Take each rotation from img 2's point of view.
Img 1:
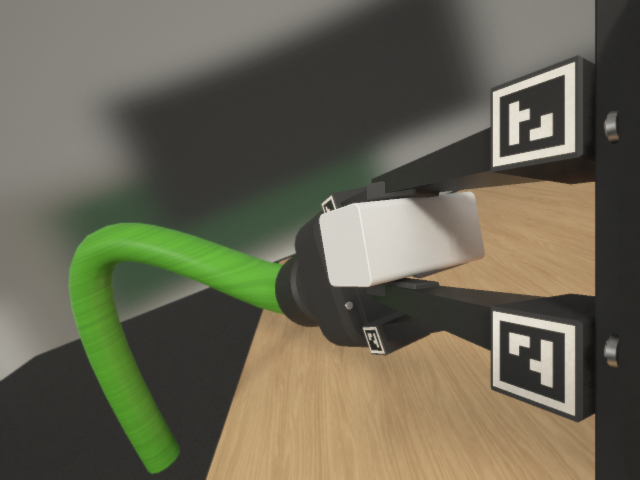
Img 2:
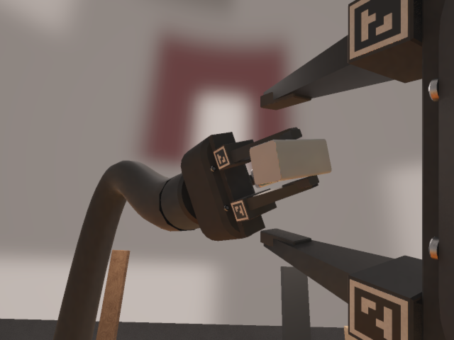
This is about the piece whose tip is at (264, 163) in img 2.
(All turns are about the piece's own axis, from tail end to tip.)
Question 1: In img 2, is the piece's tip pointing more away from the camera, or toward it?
Toward
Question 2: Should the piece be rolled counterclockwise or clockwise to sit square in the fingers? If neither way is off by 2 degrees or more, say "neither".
Counterclockwise
